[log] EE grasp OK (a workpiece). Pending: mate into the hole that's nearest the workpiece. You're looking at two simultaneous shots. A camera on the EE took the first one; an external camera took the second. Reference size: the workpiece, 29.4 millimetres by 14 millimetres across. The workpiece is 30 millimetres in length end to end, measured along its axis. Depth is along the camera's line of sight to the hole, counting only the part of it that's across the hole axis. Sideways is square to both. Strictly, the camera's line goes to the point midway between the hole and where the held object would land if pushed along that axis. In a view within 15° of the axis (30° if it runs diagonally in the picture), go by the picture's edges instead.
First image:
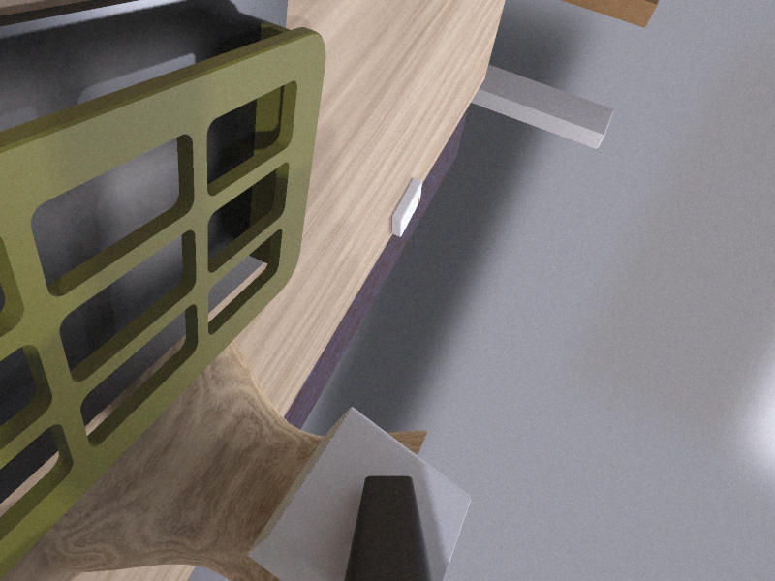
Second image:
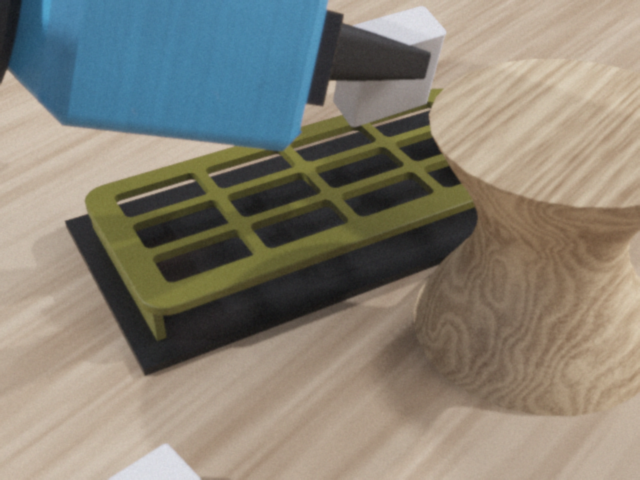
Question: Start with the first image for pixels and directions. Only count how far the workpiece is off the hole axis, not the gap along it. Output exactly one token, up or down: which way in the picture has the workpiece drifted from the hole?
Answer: down
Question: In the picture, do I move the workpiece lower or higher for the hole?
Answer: Move it higher in the picture.
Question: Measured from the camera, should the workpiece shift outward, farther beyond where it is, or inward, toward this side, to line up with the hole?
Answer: Outward
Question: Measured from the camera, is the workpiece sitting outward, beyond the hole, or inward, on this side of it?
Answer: Inward
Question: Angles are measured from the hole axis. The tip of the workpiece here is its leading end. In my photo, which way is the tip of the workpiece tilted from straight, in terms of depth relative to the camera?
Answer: Toward the camera
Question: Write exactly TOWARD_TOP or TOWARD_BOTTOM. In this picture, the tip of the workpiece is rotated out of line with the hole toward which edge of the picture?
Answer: TOWARD_TOP
